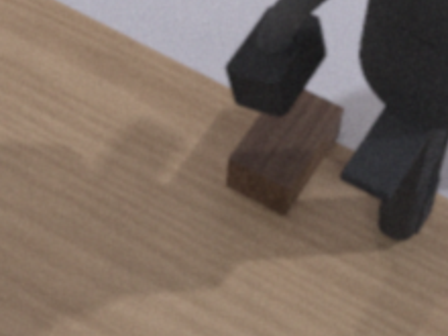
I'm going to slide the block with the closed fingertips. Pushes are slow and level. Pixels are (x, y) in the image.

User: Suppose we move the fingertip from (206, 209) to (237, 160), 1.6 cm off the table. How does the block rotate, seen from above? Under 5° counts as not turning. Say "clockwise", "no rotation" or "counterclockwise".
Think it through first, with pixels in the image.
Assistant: In the image, it goes mostly up.
The center of mass is at (284, 147). Projected to the push's height, it's at (285, 141).
The push's line passes left of the center of mass.
Pushing up, left of the center of mass, turns it clockwise.
Answer: clockwise
